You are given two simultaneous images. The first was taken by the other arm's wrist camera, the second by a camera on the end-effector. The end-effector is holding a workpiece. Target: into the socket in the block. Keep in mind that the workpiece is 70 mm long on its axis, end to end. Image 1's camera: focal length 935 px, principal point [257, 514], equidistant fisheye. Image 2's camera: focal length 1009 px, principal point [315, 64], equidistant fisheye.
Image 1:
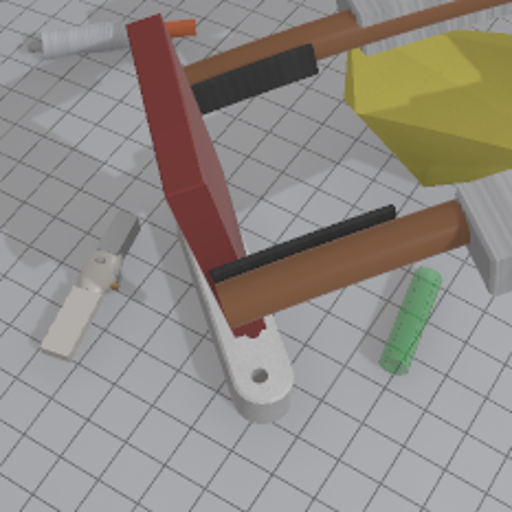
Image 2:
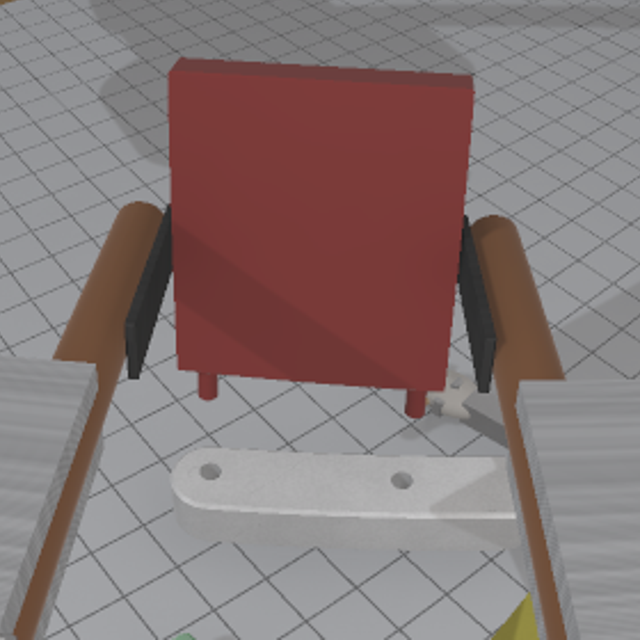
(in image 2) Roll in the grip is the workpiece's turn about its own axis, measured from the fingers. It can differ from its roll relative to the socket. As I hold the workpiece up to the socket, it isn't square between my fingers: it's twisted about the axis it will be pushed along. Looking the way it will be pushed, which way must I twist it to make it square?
Counterclockwise

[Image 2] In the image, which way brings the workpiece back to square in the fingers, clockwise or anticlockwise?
anticlockwise

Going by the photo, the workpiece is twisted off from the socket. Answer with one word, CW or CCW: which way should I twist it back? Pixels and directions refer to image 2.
CCW

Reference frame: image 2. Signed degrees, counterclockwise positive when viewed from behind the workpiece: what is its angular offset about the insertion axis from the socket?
-4

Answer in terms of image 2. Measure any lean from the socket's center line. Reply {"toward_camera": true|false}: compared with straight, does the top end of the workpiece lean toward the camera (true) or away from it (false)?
{"toward_camera": false}
